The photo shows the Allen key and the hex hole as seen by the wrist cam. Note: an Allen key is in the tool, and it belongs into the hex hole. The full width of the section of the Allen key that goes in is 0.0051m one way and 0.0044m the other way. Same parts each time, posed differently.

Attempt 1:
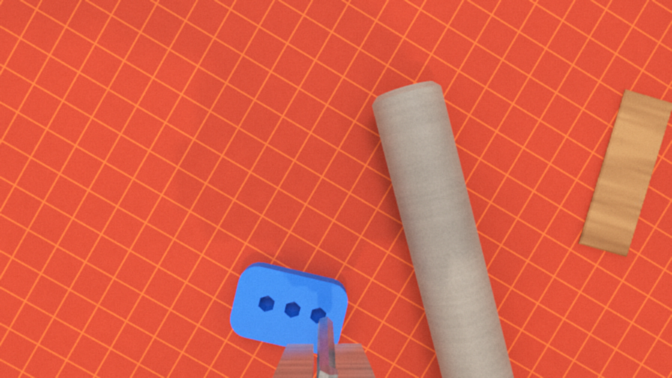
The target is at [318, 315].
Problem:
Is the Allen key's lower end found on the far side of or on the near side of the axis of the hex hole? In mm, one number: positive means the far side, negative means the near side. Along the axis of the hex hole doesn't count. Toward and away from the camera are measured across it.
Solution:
0
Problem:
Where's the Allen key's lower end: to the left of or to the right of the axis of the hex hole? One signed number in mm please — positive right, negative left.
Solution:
2
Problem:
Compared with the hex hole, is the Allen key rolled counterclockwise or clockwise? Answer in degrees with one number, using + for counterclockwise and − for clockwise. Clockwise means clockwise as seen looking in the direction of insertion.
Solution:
-0.3
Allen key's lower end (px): [325, 323]

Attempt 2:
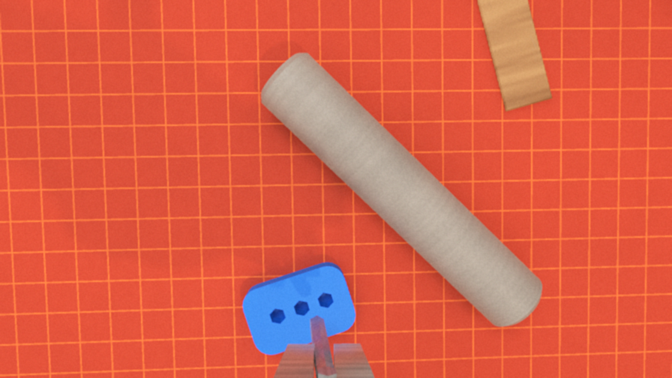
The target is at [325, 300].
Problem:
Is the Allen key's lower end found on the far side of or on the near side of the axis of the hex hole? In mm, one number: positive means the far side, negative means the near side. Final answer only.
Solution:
3
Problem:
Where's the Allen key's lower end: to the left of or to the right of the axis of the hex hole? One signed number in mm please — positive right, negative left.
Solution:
-3
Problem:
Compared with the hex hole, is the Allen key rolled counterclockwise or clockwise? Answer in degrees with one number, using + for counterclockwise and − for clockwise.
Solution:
-20.7
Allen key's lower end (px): [316, 322]

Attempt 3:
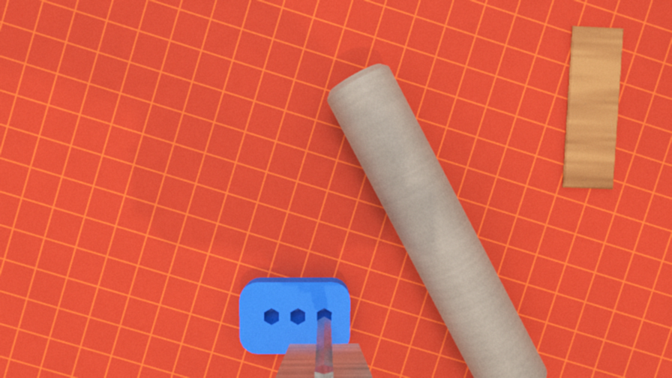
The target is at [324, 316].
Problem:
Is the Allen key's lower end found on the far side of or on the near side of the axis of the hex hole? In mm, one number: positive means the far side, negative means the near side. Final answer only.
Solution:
0
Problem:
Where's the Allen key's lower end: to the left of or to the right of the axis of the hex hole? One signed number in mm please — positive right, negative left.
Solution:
0
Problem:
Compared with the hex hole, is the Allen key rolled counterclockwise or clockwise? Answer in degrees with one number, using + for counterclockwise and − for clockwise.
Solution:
0.0
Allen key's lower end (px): [324, 324]

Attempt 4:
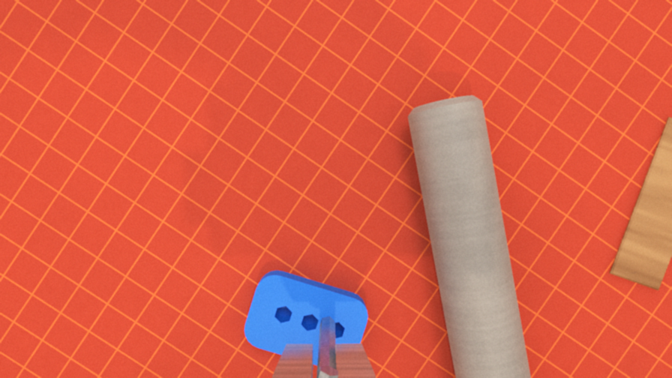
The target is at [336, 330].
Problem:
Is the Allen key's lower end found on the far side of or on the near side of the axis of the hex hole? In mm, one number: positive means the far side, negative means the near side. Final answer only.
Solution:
-3
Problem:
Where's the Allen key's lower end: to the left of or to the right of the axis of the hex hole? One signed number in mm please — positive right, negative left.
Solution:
-3
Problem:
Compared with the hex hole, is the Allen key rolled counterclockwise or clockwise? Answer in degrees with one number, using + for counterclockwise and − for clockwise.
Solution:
1.8
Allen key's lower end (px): [327, 323]

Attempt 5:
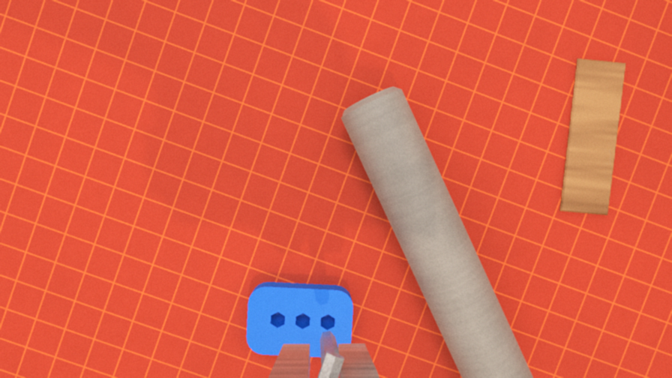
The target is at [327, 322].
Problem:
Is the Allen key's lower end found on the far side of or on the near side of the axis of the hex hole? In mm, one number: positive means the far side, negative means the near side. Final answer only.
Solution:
0
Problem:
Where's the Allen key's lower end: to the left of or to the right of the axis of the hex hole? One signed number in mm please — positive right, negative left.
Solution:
0
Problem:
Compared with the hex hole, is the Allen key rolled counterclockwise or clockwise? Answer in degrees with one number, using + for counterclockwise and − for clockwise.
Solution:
-16.3
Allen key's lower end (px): [327, 338]

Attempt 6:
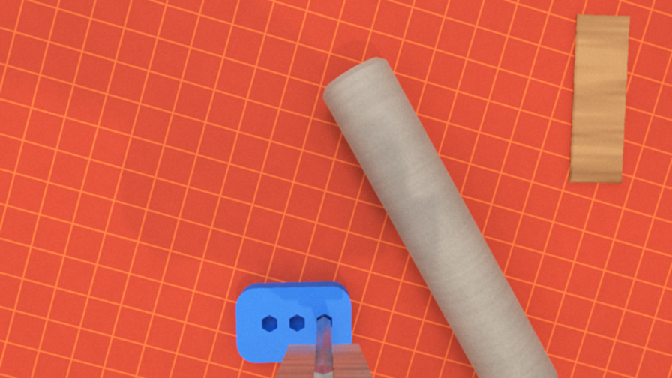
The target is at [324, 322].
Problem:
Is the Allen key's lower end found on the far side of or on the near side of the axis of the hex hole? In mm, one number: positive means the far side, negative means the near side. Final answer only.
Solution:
0
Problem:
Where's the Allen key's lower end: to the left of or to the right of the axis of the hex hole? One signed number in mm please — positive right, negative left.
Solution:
0
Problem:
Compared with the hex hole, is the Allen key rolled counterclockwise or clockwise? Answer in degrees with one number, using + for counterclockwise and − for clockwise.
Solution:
0.0
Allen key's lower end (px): [324, 324]

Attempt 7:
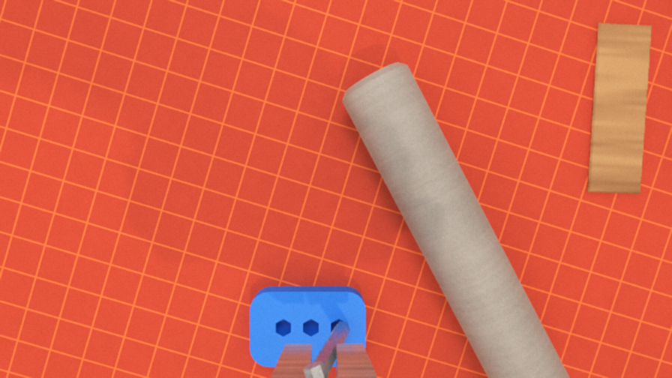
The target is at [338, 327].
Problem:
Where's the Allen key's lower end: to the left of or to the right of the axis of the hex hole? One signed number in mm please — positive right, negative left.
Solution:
1
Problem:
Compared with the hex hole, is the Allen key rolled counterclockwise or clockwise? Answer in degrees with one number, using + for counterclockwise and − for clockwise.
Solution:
19.7
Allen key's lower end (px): [342, 328]

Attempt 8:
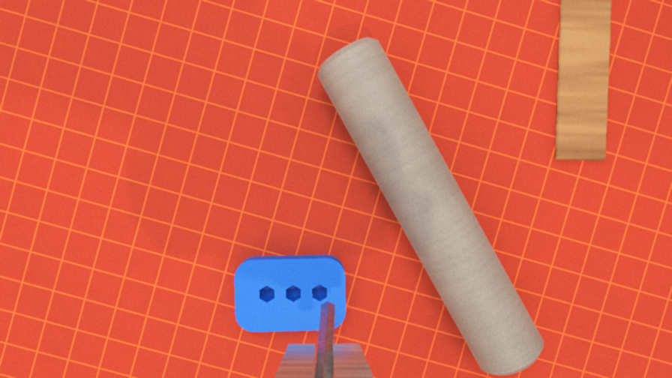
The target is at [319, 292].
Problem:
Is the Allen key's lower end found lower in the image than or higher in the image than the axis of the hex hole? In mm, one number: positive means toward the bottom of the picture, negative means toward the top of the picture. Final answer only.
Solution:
3
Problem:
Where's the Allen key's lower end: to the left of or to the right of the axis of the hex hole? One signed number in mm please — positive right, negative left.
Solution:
3
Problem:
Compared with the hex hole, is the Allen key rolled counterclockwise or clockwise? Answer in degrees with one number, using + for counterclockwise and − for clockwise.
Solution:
-0.1
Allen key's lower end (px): [327, 307]
